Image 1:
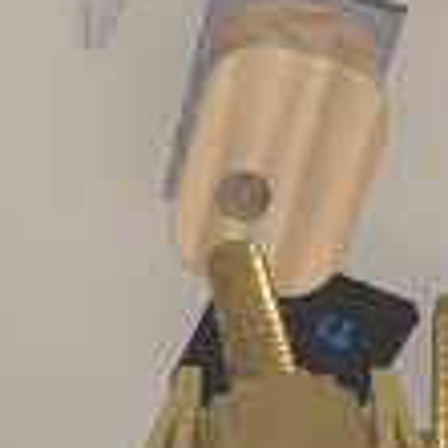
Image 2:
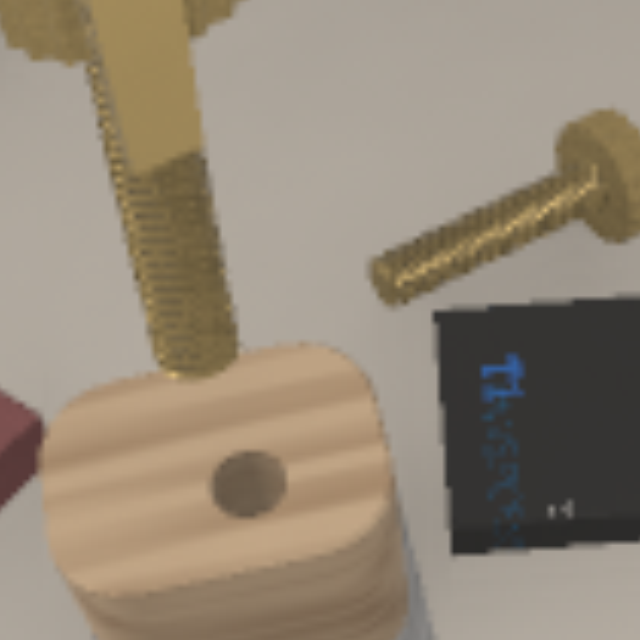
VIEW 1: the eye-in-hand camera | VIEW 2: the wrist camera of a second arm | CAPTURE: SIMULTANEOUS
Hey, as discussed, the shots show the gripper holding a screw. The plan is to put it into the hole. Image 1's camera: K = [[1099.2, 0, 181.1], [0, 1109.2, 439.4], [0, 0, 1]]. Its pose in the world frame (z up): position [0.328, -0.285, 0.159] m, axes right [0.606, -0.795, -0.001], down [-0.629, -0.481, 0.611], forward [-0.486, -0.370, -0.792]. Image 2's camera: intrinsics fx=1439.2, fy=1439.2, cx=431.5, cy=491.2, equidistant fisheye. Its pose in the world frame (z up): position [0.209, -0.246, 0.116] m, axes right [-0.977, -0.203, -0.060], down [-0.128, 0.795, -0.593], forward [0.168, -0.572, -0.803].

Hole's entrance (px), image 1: (243, 196)
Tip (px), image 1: (235, 261)
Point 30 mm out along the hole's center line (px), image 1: (235, 273)
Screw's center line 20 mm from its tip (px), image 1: (252, 332)
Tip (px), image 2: (198, 353)
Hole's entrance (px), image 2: (248, 483)
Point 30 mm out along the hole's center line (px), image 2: (209, 342)
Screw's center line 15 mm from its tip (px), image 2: (175, 249)
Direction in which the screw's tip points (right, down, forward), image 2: [0.05, 0.68, 0.73]
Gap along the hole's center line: 29 mm
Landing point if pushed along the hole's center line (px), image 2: (237, 489)
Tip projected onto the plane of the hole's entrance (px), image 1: (242, 188)

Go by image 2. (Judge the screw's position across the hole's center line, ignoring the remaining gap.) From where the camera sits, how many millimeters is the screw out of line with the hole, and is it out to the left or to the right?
2 mm, to the left

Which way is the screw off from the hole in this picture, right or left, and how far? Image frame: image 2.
Left, 2 mm

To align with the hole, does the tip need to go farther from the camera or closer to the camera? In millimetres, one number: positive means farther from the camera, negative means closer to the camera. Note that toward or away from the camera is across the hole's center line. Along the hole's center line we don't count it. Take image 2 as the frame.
0

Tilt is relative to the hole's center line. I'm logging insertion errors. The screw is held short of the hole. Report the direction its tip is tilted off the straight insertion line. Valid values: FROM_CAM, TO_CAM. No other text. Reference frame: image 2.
TO_CAM

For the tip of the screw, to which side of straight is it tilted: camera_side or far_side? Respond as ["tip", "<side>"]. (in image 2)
["tip", "camera_side"]
